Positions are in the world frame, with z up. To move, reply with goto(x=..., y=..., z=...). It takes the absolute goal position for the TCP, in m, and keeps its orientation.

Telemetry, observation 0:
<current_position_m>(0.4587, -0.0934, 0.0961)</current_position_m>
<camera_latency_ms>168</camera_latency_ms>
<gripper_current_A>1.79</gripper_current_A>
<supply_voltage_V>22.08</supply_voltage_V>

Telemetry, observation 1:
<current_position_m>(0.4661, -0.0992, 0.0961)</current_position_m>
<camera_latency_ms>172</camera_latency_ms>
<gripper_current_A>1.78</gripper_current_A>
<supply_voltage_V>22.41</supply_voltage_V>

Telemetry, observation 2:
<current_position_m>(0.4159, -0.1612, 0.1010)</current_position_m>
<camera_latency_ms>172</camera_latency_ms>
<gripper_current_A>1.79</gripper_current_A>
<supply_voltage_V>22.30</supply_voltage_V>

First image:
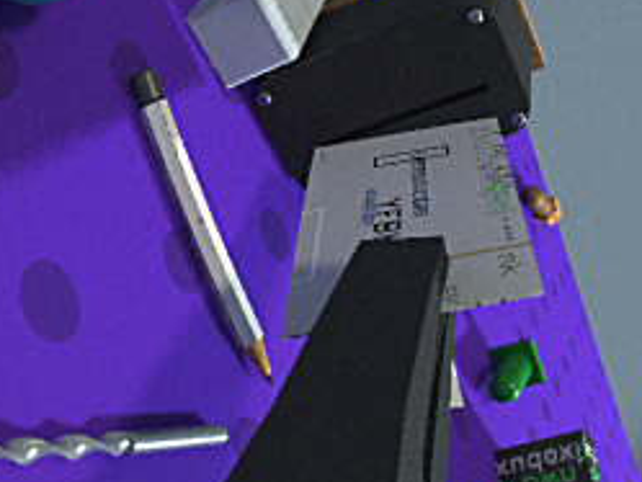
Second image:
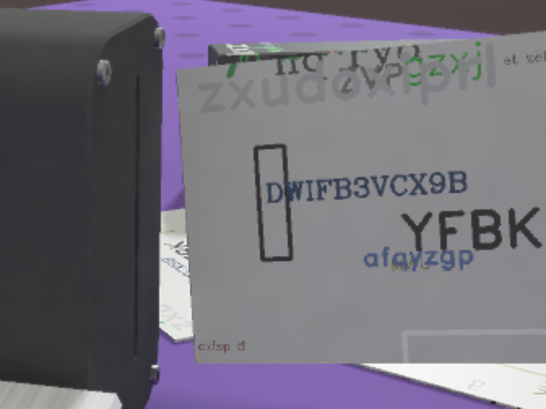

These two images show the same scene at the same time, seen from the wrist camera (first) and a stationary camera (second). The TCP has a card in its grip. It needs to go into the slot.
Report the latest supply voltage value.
22.30 V

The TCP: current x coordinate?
0.4159
